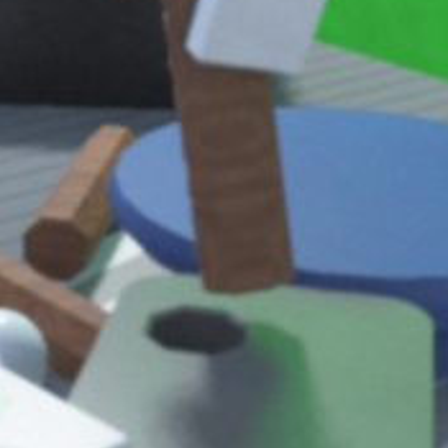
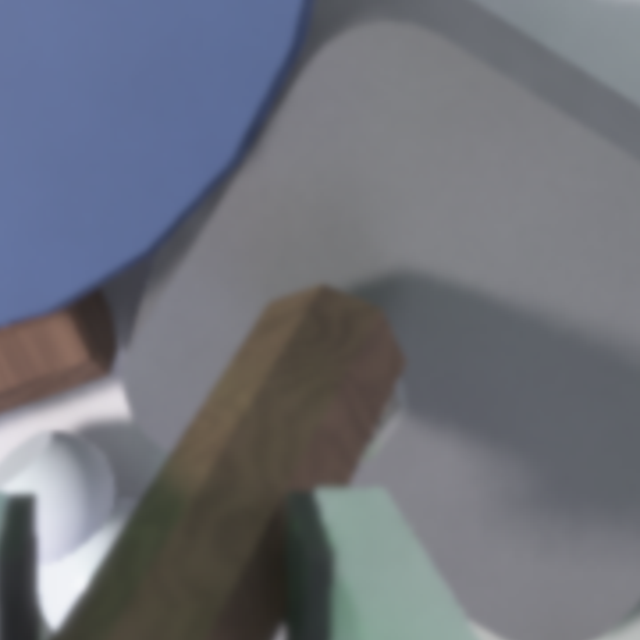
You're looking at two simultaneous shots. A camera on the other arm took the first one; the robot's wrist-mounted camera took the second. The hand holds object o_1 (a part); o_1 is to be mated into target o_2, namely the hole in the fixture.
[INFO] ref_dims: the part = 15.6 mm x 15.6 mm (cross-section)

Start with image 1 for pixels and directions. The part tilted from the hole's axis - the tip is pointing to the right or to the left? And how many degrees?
11 degrees right
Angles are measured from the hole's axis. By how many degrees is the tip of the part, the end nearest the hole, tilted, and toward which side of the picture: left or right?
11° to the right
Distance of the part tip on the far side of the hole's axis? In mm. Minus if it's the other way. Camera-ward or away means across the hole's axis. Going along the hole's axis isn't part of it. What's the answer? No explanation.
3.1
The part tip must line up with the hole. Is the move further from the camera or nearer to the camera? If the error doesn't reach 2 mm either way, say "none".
Nearer
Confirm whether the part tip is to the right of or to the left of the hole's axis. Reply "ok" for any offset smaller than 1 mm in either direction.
Right
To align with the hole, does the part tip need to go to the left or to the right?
Left
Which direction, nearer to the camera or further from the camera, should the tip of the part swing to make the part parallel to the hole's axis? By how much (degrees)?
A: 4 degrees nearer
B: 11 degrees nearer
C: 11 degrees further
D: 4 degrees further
C
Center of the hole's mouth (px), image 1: (196, 329)
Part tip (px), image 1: (248, 283)
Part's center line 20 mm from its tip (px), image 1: (232, 166)
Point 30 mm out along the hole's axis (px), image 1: (205, 161)
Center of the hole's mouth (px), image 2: (322, 397)
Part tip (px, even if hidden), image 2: (329, 352)
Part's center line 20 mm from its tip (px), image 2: (275, 450)
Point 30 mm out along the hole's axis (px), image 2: (318, 530)
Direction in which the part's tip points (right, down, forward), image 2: [0.35, -0.55, 0.76]
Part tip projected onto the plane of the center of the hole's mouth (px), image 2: (330, 324)
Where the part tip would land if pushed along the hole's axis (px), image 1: (245, 324)
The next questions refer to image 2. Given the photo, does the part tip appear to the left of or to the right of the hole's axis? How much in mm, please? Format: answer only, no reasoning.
0.6 mm right
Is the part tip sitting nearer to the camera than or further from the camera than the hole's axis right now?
Nearer
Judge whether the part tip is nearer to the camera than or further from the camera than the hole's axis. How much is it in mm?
8.7 mm nearer
